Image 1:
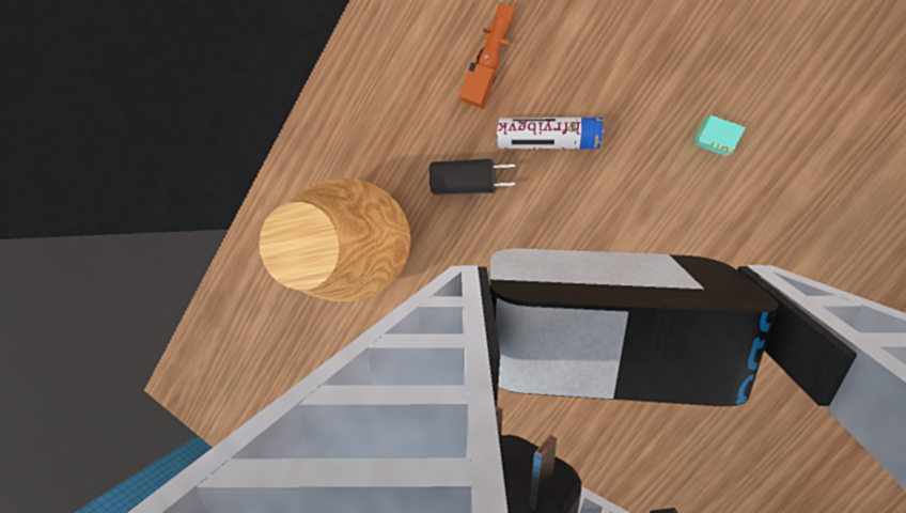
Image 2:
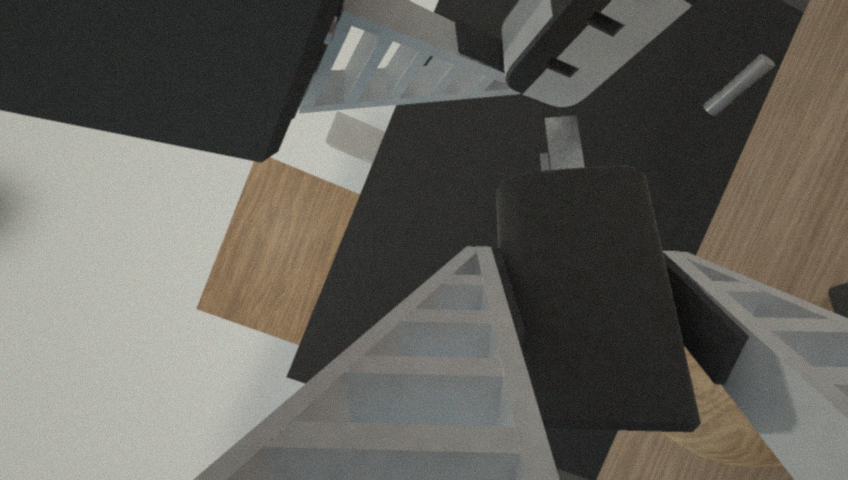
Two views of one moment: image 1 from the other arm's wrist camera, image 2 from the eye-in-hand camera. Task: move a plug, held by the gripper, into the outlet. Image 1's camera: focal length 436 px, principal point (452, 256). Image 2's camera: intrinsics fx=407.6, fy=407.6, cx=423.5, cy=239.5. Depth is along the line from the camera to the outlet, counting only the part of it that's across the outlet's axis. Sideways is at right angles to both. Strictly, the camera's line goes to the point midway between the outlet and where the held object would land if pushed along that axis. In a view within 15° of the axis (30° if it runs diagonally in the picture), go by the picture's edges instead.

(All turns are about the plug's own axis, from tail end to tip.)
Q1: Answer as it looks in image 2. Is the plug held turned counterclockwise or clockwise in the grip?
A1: counterclockwise
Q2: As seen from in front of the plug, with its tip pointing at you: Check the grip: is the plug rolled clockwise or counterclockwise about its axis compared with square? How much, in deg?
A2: clockwise, 10°
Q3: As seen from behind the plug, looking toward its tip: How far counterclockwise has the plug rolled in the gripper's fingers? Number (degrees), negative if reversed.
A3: 10
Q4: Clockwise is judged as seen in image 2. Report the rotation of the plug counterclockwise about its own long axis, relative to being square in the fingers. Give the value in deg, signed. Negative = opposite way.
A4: 10
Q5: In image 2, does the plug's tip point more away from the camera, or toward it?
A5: away
